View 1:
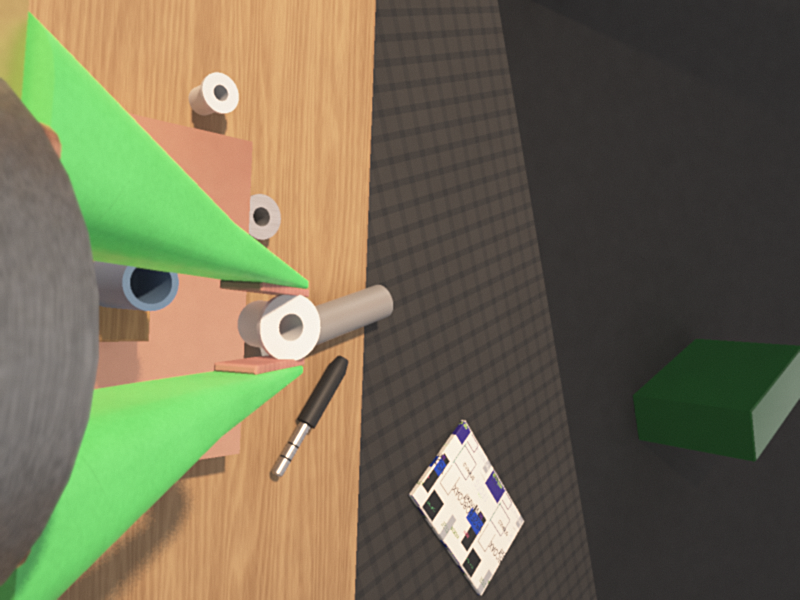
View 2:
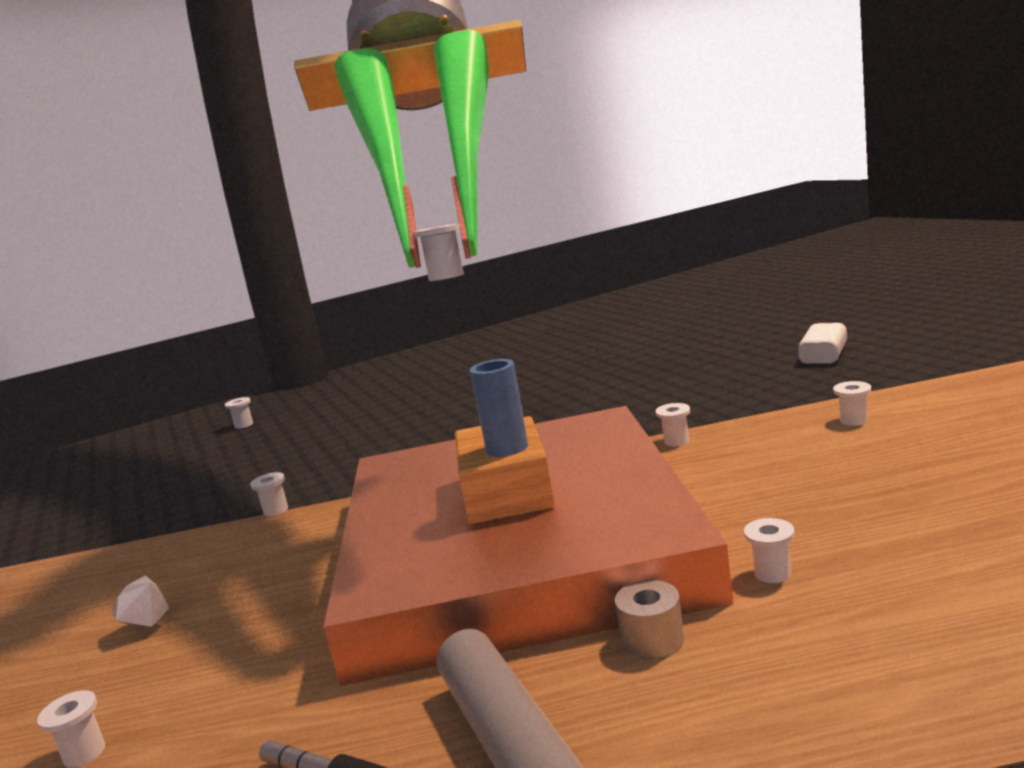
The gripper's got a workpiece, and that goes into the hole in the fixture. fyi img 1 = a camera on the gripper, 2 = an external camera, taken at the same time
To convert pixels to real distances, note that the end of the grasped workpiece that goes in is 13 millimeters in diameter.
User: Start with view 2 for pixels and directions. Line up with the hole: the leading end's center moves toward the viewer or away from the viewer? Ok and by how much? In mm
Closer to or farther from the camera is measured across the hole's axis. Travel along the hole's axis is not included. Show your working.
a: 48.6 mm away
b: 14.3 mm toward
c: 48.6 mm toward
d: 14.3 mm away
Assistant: View 2: leading end at (446, 277), hole at (491, 366)
View 1: leading end at (258, 323), hole at (151, 282)
Let g be the gap along the axis, d the offset away from view 2's camera, and s the offset to the right in view 2
s ≈ -10.6 mm
In view 2 it looks 35.4 mm out along the axis: 0.96 g + 0.27 d = 35.4
In view 1 it looks 28.3 mm out along the axis: 0.38 g - 0.92 d + 0.04 s = 28.3
Solving: g = 40.9 mm, d = -14.3 mm
Answer: d
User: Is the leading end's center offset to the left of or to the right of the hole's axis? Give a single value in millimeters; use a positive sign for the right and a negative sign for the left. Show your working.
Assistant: Leading end at (446, 277), hole at (491, 366)
Gap along the axis ≈ 40.9 mm
Pushed straight in, it lands at (467, 381)
Its miss has a component of 26.9 px to the left
Scale that way ≈ 2.55 px/mm
Offset = 26.9 / 2.55 = 10.5 mm
Answer: -10.5
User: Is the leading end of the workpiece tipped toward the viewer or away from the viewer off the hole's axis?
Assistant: toward
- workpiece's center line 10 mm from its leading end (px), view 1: (275, 325)
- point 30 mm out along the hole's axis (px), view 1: (195, 283)
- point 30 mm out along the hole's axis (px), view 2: (477, 293)
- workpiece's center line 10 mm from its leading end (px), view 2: (441, 250)
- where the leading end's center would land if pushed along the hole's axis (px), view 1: (192, 317)
